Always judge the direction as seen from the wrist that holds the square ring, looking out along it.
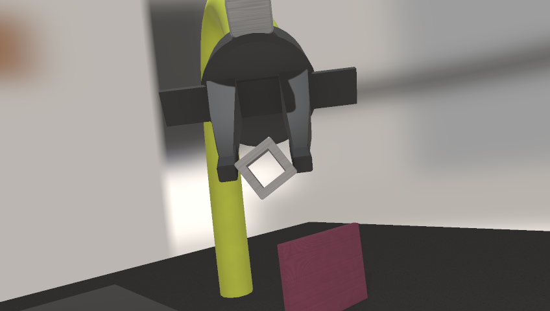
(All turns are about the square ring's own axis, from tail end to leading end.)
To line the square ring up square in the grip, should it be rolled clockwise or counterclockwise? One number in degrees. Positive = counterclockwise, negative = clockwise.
32

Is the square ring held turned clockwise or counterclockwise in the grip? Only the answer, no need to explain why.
clockwise
